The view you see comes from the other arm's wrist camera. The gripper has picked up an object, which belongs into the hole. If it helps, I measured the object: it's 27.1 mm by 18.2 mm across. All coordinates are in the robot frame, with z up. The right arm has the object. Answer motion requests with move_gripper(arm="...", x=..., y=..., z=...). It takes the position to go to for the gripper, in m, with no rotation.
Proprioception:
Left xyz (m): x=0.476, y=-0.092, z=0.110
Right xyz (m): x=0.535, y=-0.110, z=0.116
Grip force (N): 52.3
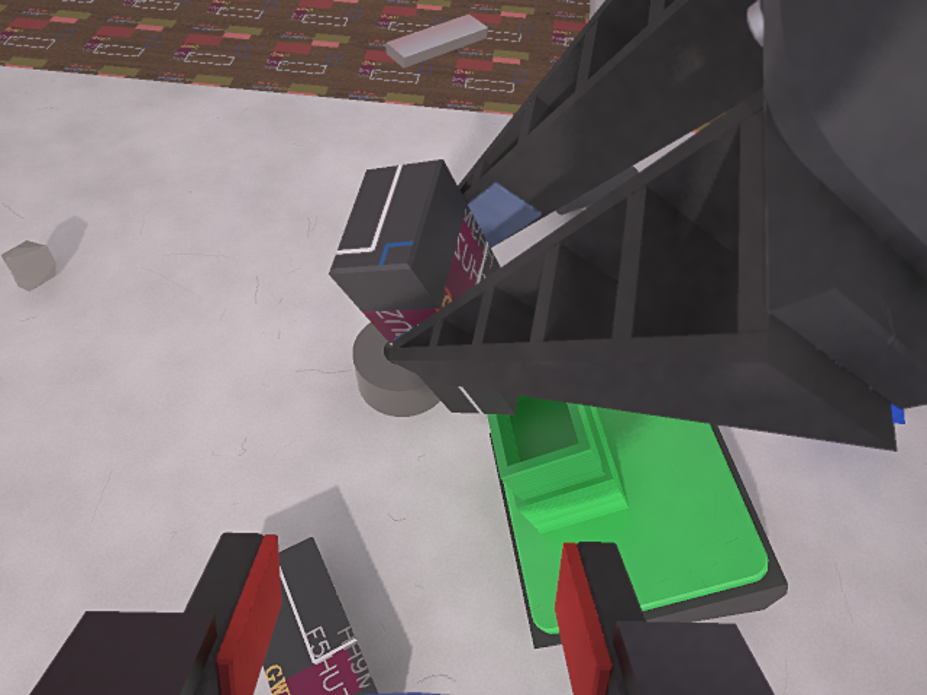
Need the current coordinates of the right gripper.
x=0.535, y=-0.110, z=0.116
